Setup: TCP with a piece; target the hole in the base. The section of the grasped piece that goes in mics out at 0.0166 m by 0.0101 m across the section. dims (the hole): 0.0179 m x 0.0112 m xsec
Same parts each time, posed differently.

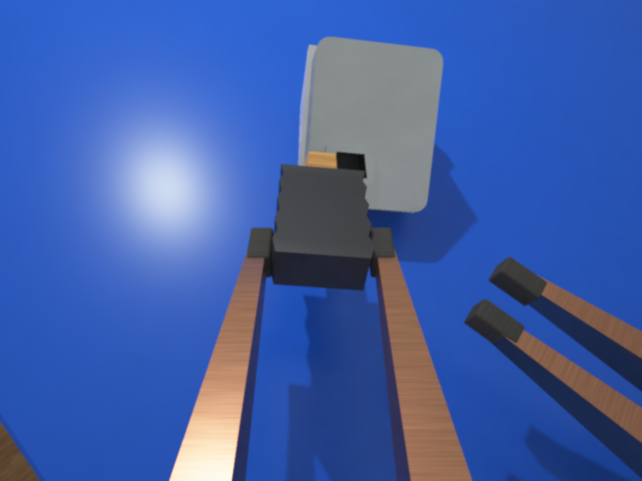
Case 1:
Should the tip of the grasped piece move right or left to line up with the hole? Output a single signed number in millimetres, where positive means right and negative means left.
14

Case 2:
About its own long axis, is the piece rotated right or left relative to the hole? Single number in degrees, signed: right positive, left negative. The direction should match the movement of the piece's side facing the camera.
-1

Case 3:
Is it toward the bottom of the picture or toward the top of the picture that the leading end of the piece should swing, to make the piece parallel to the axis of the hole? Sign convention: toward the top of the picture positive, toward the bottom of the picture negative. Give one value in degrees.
-33

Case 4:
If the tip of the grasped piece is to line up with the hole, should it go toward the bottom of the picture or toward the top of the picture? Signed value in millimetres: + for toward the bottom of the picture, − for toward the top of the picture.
1

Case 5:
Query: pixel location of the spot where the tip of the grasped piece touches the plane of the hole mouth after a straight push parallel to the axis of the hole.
x=320, y=161

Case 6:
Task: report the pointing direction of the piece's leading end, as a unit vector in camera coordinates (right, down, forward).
[0.00, -0.67, 0.75]

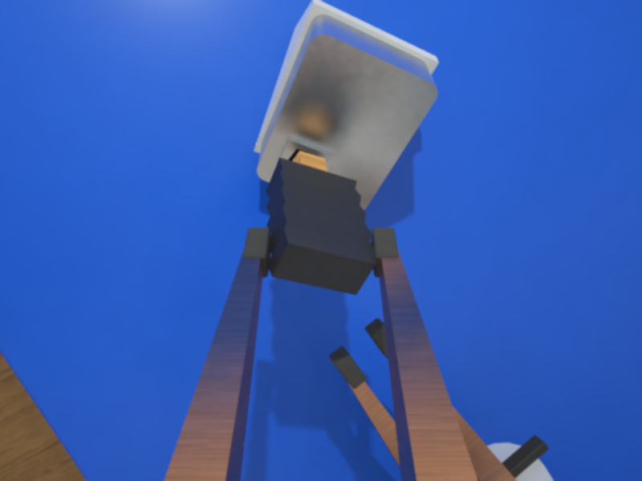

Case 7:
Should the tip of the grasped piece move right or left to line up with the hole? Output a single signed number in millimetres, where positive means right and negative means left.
-1

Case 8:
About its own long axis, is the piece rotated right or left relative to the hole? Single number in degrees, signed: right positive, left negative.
-1

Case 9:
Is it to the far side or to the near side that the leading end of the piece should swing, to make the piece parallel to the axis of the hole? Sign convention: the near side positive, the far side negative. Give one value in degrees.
1

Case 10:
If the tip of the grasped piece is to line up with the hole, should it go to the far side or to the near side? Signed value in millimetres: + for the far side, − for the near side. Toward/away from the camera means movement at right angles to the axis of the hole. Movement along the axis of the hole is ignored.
5

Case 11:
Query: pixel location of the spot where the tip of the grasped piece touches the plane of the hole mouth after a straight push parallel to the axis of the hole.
x=308, y=154

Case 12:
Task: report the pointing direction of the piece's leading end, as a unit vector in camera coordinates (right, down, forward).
[-0.10, -0.65, 0.75]

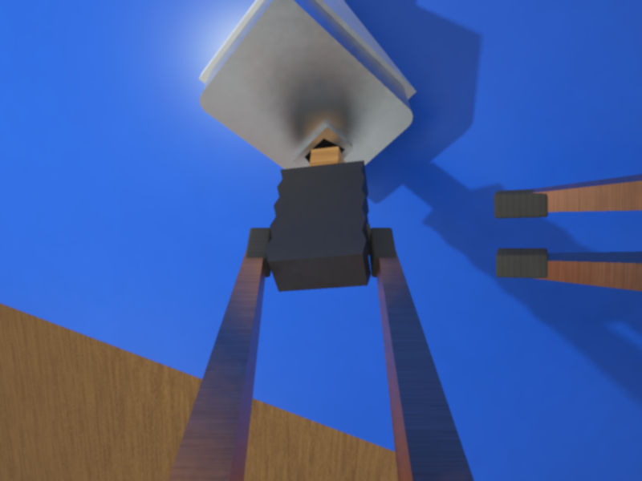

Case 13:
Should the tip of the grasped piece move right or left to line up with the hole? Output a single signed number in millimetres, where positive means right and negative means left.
-2

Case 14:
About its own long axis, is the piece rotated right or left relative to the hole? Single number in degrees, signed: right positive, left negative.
39

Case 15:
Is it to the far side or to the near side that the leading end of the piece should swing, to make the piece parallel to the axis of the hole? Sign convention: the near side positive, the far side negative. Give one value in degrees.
-3

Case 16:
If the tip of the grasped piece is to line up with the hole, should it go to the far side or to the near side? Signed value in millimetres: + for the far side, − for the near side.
0

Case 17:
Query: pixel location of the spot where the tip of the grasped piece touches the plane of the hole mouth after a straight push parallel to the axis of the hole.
x=326, y=154

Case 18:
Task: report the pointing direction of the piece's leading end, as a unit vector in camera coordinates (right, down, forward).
[0.05, -0.70, 0.71]

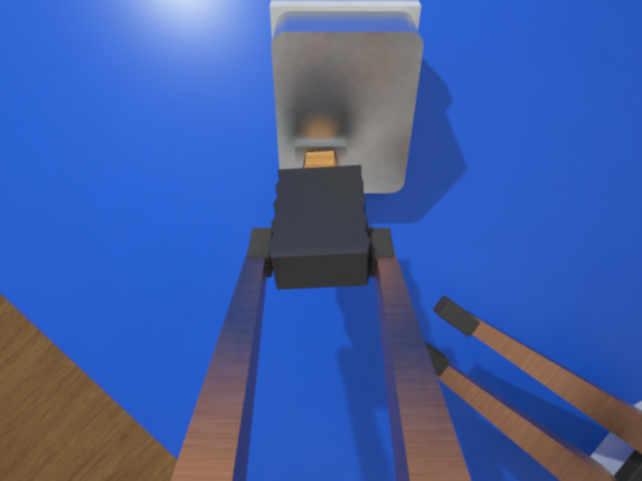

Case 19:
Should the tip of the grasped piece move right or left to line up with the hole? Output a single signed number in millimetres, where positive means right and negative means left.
0

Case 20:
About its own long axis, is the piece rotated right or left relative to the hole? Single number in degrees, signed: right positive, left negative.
-4

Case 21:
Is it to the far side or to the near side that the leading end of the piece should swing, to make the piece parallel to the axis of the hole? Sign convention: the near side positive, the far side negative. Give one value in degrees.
0

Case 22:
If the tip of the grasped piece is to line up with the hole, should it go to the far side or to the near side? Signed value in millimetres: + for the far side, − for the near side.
2

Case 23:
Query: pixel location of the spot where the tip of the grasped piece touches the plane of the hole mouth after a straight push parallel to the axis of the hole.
x=320, y=158

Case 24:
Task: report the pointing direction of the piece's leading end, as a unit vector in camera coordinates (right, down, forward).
[0.00, -0.67, 0.74]

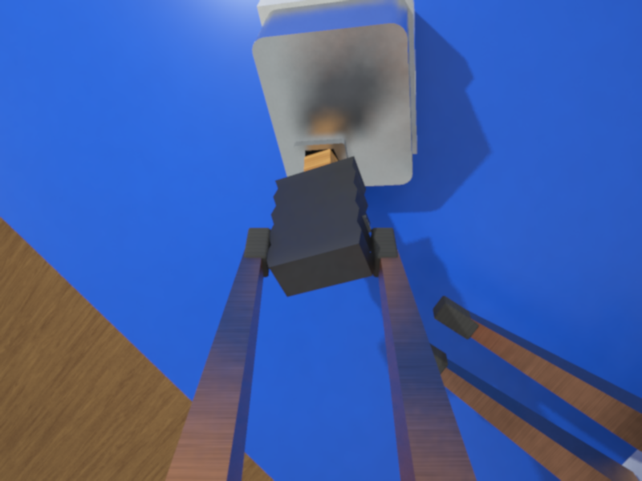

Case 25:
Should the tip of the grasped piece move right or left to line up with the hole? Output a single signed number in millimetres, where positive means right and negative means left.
0

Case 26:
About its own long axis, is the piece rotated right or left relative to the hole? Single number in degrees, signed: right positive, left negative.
-11

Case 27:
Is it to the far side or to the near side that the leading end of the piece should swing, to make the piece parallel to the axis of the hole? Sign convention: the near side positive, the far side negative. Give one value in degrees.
7

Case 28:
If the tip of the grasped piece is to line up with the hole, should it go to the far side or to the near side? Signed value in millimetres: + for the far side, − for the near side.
0

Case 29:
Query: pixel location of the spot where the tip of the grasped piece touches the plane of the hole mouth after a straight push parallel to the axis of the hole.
x=321, y=159

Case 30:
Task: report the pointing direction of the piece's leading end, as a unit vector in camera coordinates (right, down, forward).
[0.00, -0.67, 0.75]

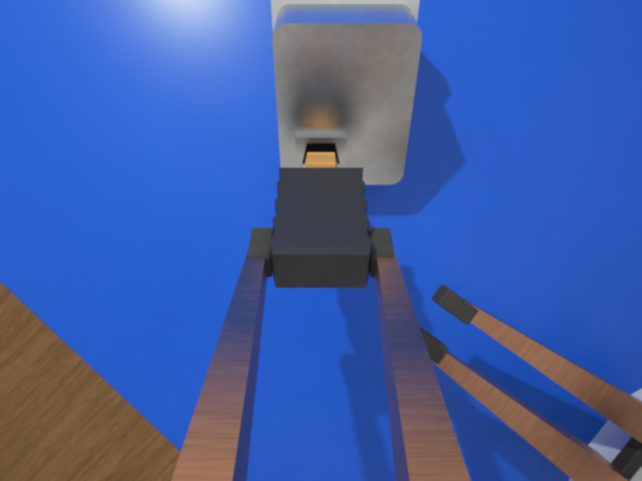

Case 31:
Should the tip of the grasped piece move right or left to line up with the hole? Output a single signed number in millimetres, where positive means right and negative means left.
0

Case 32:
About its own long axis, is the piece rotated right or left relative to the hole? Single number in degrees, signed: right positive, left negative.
0

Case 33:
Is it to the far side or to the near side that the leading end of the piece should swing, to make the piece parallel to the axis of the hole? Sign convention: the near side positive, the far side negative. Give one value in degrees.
0

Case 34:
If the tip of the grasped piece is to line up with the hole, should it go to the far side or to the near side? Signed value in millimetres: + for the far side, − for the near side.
0

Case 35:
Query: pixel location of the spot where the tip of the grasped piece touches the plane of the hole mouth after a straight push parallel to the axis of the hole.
x=320, y=153

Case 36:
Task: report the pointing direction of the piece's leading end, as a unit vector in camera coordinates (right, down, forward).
[0.00, -0.67, 0.75]

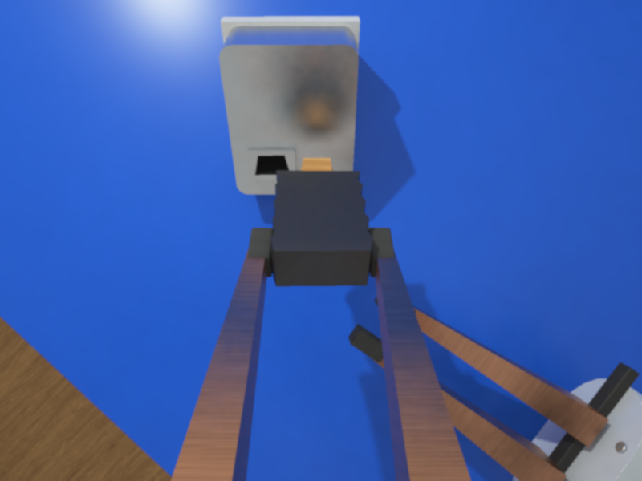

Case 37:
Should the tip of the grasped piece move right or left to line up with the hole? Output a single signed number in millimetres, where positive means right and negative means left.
-21

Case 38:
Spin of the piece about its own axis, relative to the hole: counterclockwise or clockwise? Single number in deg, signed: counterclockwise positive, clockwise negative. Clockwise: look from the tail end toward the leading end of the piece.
-1

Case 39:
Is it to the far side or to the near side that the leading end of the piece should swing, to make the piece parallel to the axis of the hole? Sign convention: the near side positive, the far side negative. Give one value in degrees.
2

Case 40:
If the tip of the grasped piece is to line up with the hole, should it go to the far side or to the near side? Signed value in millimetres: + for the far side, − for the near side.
10

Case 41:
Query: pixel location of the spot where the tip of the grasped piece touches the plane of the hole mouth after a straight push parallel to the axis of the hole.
x=316, y=150

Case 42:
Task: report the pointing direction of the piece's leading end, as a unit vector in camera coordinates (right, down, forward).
[-0.03, -0.62, 0.78]

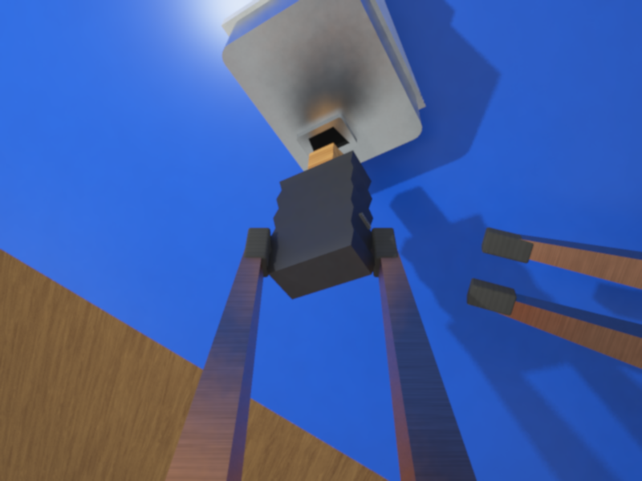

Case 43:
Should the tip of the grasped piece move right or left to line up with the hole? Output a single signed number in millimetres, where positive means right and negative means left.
0

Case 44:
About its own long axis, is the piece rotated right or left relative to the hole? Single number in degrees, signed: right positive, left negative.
1

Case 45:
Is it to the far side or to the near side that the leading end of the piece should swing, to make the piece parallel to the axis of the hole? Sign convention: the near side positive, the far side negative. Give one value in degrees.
0

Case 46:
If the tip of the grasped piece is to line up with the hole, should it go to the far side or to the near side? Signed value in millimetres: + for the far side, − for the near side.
-3

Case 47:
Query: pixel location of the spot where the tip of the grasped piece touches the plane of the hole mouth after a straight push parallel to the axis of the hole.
x=327, y=147

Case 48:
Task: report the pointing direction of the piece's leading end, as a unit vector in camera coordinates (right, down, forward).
[0.04, -0.71, 0.71]
